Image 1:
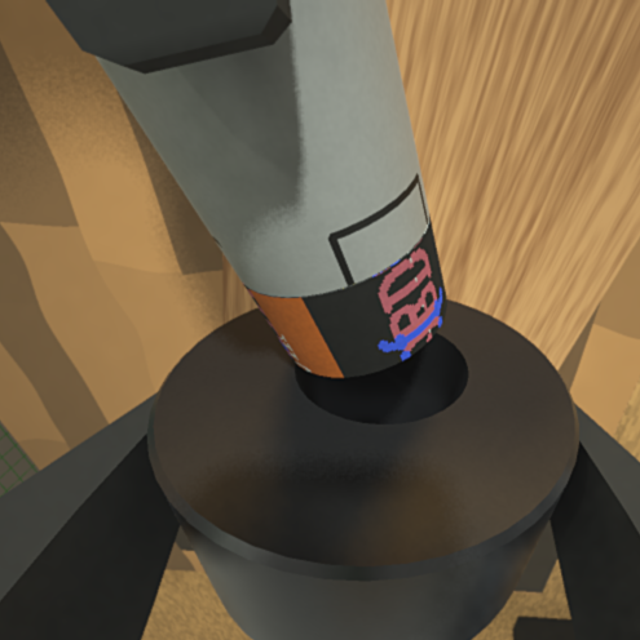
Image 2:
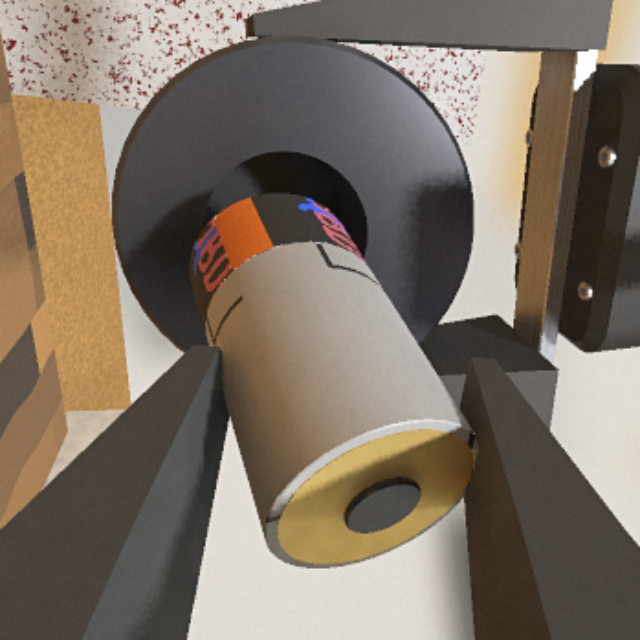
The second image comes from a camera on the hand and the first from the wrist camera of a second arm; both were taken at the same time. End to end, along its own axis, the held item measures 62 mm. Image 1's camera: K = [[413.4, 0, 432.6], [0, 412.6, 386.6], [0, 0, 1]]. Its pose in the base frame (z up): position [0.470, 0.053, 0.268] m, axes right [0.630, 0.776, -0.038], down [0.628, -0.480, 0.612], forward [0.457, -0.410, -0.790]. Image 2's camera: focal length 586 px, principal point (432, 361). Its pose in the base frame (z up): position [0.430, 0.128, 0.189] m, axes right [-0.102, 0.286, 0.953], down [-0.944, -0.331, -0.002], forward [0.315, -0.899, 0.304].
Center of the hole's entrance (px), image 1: (384, 364)
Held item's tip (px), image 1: (365, 316)
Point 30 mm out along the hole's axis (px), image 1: (388, 213)
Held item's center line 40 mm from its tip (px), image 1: (267, 75)
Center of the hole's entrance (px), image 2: (289, 235)
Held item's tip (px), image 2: (273, 265)
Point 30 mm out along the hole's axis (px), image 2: (305, 278)
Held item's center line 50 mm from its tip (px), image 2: (355, 444)
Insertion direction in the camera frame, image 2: [-0.30, -0.44, 0.85]
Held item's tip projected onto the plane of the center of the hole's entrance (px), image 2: (271, 253)
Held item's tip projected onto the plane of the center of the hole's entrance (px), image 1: (366, 351)
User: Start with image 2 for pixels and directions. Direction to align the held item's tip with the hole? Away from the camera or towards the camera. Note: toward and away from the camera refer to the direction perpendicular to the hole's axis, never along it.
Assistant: Towards
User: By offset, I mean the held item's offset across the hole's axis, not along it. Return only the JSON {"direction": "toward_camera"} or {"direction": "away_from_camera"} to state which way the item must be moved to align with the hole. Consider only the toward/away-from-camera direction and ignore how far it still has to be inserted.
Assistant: {"direction": "toward_camera"}
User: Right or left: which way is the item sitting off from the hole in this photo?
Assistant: left
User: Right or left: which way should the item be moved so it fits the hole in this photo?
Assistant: right
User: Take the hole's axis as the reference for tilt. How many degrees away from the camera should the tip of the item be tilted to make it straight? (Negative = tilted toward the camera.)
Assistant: 19°
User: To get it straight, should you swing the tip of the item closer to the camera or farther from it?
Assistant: farther
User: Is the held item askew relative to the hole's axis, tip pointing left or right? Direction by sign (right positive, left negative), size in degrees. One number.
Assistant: -5
